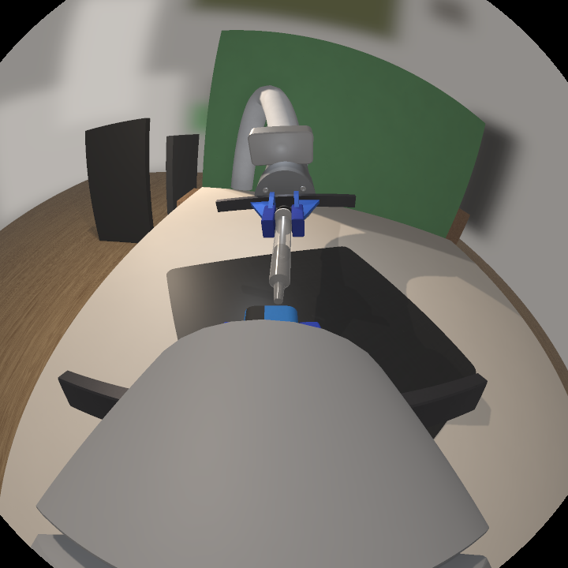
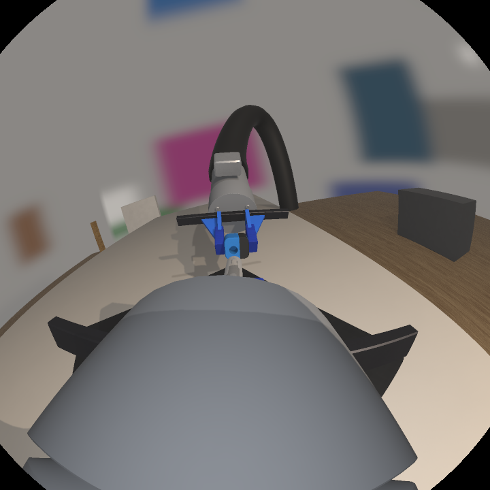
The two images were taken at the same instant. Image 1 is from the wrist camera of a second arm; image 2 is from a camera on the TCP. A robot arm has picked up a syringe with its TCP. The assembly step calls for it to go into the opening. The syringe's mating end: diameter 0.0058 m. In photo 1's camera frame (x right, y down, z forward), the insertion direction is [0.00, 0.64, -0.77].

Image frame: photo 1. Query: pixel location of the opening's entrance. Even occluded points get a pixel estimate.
(278, 323)

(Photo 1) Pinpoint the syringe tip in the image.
(278, 301)

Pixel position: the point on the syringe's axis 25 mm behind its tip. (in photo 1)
(280, 268)

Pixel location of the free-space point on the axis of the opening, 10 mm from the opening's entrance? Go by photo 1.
(278, 307)

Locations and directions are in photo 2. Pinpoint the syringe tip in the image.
(234, 258)

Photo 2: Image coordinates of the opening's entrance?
(233, 250)

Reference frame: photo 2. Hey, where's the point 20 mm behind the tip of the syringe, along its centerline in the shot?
(234, 265)

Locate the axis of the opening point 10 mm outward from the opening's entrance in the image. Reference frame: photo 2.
(234, 254)

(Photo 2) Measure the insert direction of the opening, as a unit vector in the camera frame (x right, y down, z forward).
[-0.07, -0.33, 0.94]

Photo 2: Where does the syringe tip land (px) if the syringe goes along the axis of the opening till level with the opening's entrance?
(233, 251)

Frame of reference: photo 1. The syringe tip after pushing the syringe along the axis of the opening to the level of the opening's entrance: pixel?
(278, 325)

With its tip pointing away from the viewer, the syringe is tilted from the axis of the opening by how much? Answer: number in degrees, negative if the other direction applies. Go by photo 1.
7

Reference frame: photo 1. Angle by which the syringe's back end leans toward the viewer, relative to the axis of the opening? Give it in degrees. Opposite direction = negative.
7

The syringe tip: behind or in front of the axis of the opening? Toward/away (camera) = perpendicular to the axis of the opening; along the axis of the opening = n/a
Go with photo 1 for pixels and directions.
behind

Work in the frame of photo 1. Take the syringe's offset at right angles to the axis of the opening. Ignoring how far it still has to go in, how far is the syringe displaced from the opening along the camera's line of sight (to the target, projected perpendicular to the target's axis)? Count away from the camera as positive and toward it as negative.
+1.6 mm

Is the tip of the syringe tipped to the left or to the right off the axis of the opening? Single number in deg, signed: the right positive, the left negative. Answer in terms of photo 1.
-4

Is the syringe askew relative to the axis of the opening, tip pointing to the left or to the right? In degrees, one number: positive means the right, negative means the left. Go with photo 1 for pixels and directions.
-4
